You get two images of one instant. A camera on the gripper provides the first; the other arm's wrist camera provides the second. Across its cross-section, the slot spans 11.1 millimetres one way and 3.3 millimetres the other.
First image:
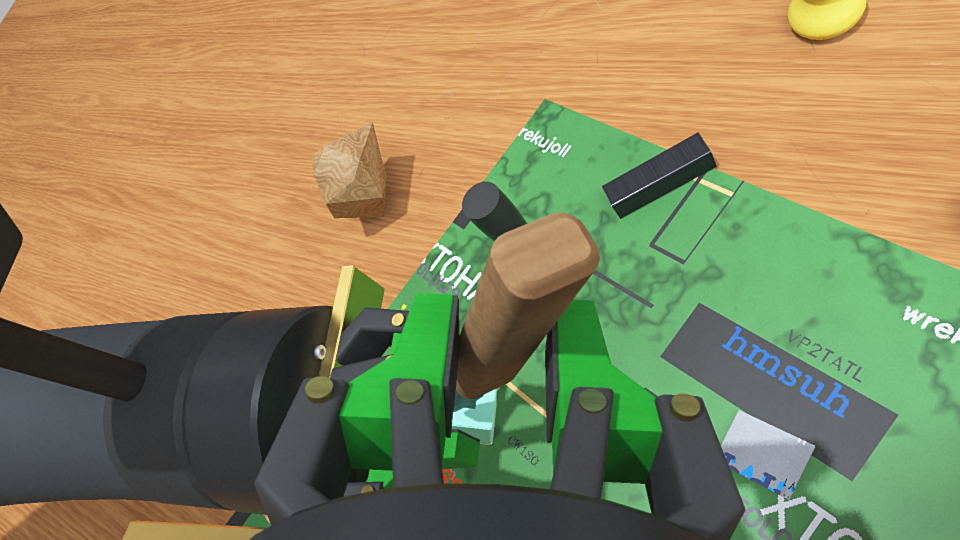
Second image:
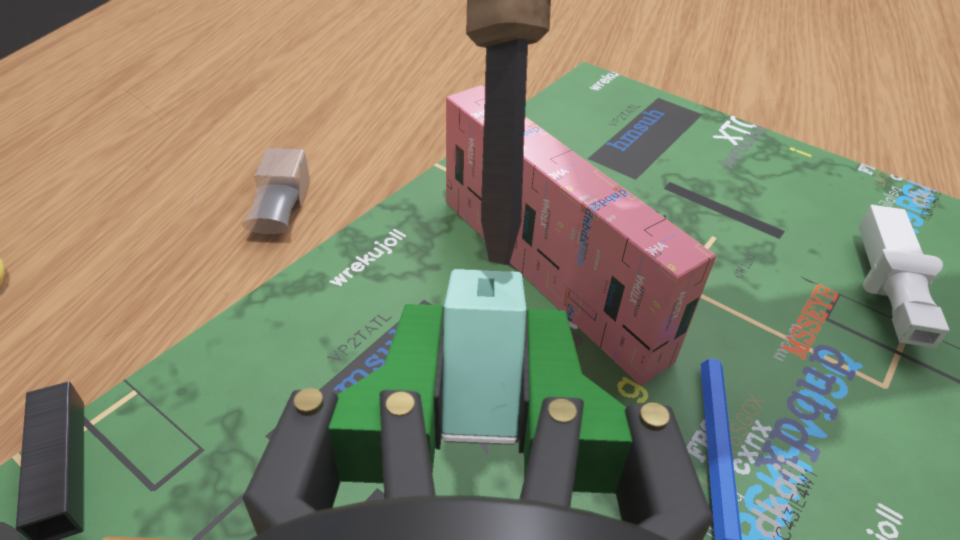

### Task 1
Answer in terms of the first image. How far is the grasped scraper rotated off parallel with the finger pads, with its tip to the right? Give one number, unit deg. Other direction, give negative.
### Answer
-9
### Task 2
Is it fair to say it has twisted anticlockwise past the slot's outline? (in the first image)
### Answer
Yes
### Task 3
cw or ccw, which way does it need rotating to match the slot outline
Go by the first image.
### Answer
cw
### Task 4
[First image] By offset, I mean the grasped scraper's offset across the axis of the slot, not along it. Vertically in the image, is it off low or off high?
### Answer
Low
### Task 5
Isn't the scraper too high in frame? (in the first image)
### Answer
No
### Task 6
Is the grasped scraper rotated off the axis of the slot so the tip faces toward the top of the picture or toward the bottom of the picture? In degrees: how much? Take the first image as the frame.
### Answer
up, 1°
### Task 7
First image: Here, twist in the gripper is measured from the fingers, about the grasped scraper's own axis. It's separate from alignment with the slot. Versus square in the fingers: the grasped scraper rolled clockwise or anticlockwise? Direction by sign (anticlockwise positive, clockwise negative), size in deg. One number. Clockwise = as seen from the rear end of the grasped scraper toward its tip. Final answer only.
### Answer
30
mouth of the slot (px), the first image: (458, 401)
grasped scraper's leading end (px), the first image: (462, 406)
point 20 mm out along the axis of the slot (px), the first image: (454, 385)
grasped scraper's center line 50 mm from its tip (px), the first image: (487, 360)
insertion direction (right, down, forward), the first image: [0.02, 0.41, 0.91]
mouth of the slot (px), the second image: (486, 287)
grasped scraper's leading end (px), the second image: (498, 263)
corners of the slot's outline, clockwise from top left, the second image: (478, 278), (494, 278), (494, 297), (476, 296)
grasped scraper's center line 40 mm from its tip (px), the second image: (506, 48)
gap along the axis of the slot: 4 mm
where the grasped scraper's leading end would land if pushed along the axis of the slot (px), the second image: (497, 284)
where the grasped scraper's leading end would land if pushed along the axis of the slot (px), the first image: (462, 409)
